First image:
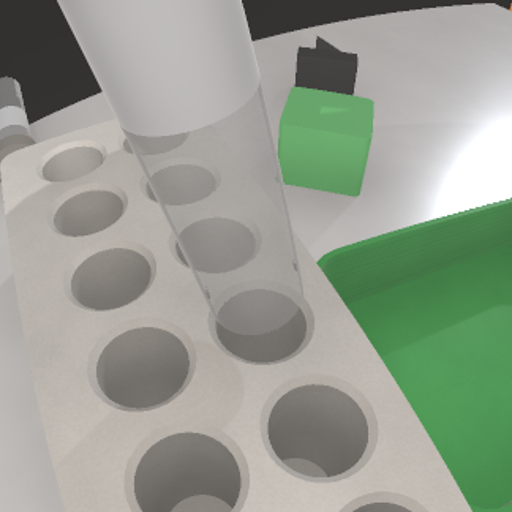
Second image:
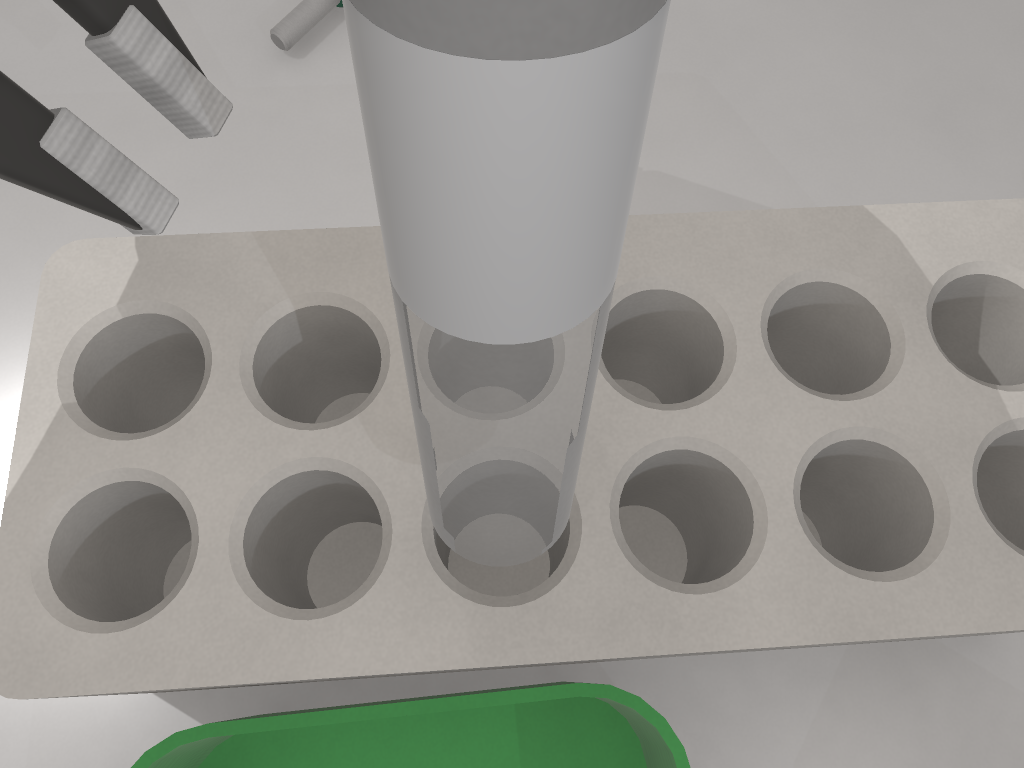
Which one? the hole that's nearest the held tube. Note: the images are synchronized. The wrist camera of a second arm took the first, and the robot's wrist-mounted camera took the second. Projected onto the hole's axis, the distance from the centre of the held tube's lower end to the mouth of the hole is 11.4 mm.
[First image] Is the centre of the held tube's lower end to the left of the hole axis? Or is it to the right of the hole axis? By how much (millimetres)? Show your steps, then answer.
Lower end at (256, 296), hole at (261, 319)
Gap along the axis ≈ 11.4 mm
Pushed straight in, it lands at (255, 322)
Its miss has a component of 5.9 px left
Scale that way ≈ 3.69 px/mm
Offset = 5.9 / 3.69 = 1.6 mm
=> left, 1.6 mm
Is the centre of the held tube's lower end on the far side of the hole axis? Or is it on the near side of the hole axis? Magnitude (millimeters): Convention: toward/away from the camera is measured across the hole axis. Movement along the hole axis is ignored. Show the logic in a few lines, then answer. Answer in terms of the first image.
Lower end at (256, 296), hole at (261, 319)
Gap along the axis ≈ 11.4 mm
Pushed straight in, it lands at (255, 322)
Its miss has a component of 3.5 px to the near side
Scale that way ≈ 2.94 px/mm
Offset = 3.5 / 2.94 = 1.2 mm
=> near side, 1.2 mm
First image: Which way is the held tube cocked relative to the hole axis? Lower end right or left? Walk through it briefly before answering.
Lower end at (256, 296)
50 mm back along its center line: (203, 139)
If it were straight, that would be at (263, 121)
The difference has a component of 58.1 px left
At about 5.66 px/mm, that's 58.1 / 5.66 = 10.3 mm
Its tail end leans asin(10.3 / 50) = 12° that way, so its lower end points right
=> right
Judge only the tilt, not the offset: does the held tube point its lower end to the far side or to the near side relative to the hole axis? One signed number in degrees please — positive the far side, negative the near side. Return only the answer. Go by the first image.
5
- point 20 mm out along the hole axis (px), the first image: (264, 269)
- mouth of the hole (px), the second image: (501, 524)
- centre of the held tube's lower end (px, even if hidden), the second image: (500, 500)
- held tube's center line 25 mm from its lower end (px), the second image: (500, 424)
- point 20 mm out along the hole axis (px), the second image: (503, 500)
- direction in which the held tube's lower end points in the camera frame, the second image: [-0.02, 0.55, 0.83]
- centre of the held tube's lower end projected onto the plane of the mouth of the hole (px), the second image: (499, 513)
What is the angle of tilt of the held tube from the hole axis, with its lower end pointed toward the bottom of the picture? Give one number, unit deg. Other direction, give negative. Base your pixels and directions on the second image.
13
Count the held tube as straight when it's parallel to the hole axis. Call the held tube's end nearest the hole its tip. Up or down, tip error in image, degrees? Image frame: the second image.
Down 13°
